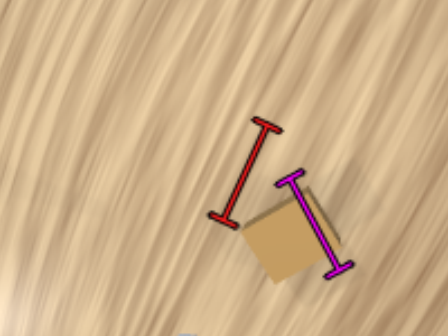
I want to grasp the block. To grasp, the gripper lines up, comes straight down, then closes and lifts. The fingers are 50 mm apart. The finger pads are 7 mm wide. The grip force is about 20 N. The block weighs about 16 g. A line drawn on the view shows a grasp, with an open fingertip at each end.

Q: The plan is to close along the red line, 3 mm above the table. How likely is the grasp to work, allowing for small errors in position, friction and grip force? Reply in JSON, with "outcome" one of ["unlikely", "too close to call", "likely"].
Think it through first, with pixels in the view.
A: Open fingertips: [223, 220] and [267, 125]
Way in: clear.
Between the pads: nothing. They close 6 mm to the side of it.
Answer: {"outcome": "unlikely"}
